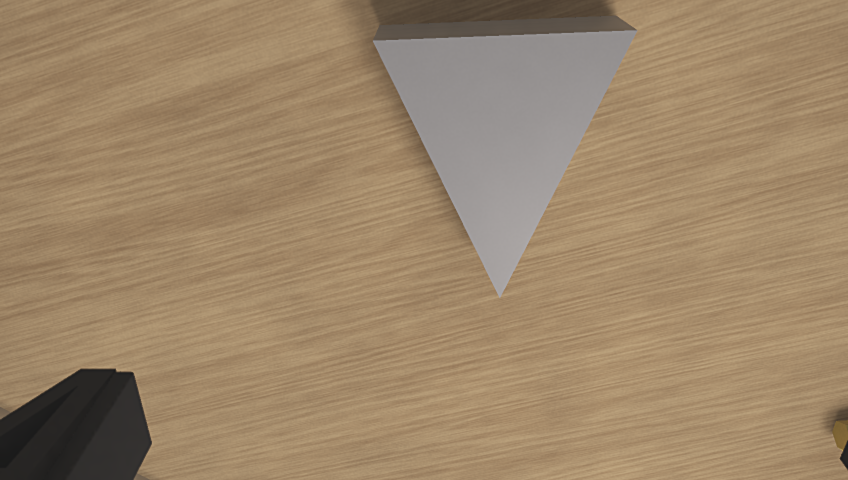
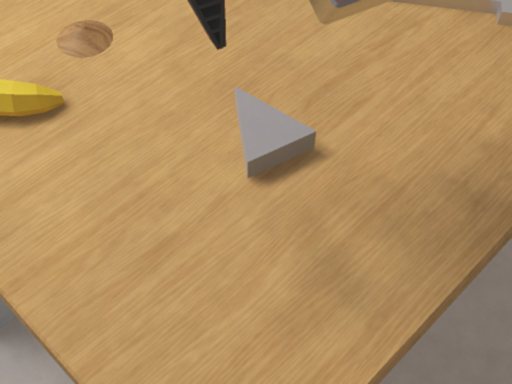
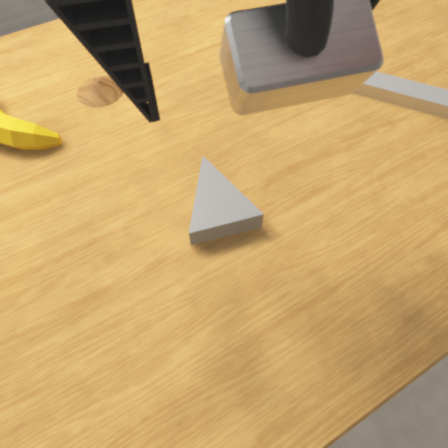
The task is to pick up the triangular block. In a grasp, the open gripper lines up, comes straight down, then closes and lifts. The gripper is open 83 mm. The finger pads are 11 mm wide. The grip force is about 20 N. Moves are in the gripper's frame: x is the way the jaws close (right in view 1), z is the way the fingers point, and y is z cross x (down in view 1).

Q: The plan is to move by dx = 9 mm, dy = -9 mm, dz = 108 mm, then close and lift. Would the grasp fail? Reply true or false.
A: false

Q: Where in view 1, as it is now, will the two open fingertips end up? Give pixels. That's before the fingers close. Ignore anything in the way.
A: (338, 88) and (659, 93)

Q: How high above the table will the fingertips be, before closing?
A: 4 mm
